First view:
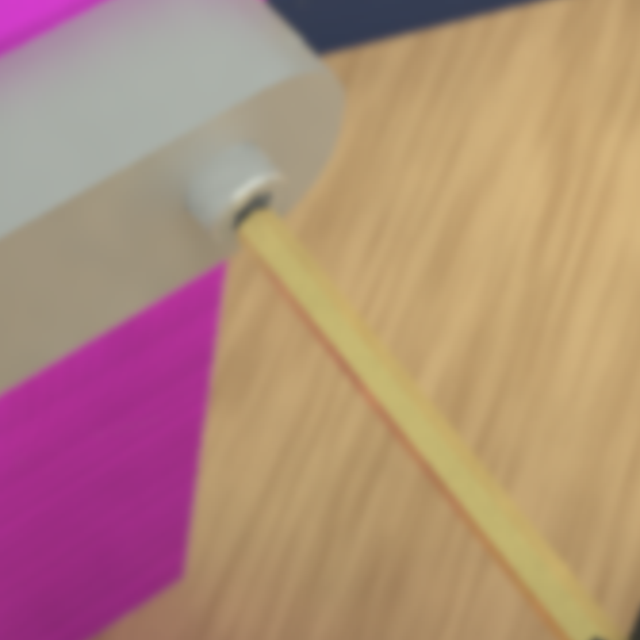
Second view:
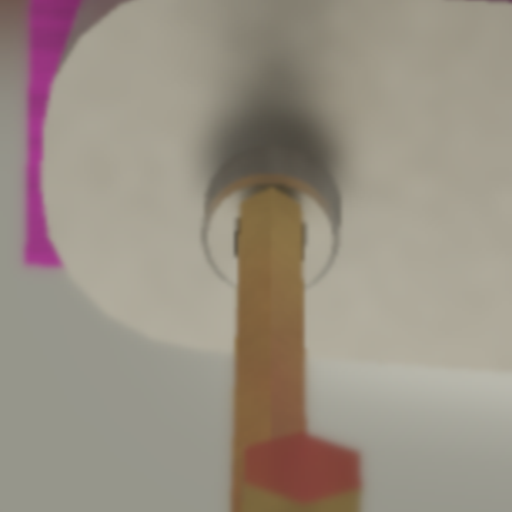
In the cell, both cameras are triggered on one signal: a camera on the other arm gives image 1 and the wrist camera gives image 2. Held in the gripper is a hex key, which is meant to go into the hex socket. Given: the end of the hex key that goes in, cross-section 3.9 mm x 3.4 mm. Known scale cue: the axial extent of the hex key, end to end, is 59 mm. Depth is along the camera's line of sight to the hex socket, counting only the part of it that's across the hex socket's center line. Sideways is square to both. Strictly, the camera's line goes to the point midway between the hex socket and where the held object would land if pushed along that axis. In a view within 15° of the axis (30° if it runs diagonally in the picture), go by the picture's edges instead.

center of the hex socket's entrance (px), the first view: (252, 210)
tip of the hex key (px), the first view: (253, 222)
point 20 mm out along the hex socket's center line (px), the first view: (412, 389)
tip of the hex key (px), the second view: (270, 217)
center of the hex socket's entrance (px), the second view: (270, 239)
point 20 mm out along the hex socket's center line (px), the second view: (250, 429)
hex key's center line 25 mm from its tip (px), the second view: (268, 461)
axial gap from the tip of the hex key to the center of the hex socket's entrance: 0 mm
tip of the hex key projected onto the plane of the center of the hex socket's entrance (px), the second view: (270, 215)
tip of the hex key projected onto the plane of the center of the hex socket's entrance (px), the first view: (251, 220)
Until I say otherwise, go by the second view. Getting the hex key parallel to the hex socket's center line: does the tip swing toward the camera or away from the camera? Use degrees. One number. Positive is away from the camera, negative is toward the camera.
0
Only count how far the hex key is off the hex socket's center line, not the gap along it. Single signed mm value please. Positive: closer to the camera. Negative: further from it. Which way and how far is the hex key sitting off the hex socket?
1
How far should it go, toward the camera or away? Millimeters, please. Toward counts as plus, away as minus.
-1 mm
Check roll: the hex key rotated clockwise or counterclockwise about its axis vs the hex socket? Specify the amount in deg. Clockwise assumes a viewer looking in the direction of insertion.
0 degrees
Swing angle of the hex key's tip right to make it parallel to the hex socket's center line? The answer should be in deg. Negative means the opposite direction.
+3
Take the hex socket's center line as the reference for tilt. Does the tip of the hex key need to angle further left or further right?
Further right
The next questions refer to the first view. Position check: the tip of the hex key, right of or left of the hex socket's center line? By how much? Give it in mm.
left, 1 mm
